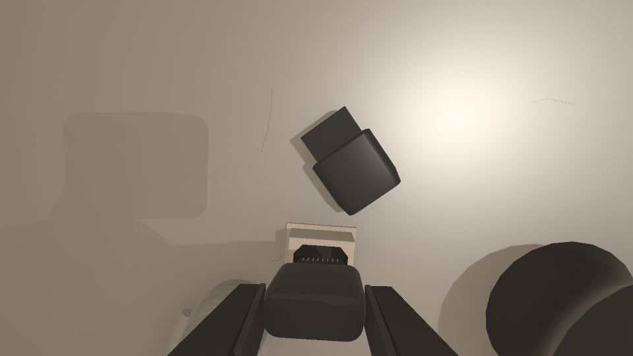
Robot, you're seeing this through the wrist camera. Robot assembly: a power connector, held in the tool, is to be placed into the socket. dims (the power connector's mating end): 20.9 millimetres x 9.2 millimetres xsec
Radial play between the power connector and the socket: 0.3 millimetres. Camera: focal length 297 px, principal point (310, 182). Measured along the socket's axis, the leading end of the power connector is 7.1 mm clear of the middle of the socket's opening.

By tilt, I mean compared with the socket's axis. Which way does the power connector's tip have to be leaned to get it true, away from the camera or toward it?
Toward
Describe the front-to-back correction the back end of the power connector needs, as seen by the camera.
Leaning away from the camera
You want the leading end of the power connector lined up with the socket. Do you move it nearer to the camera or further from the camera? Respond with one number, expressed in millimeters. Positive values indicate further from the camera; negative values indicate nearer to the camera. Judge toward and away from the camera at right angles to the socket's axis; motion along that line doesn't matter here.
-2
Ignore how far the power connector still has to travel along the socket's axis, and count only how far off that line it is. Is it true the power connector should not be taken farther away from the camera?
Yes
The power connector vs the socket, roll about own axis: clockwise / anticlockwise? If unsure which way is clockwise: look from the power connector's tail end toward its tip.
Anticlockwise
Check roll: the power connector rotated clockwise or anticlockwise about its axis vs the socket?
Anticlockwise
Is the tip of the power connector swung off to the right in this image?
Yes.
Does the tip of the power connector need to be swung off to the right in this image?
No.
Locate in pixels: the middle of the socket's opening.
(320, 257)
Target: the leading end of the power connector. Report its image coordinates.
(320, 270)
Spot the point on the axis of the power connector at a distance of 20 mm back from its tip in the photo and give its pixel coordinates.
(316, 291)
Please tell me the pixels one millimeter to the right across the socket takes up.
2.5
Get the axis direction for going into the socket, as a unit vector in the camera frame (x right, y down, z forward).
[0.02, -0.14, 0.99]
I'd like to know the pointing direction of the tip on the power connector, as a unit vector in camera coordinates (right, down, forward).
[0.09, -0.02, 1.00]
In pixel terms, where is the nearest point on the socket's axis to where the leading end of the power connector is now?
(320, 265)
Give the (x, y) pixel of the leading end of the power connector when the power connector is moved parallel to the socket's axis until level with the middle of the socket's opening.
(320, 262)
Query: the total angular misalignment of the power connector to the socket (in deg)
8
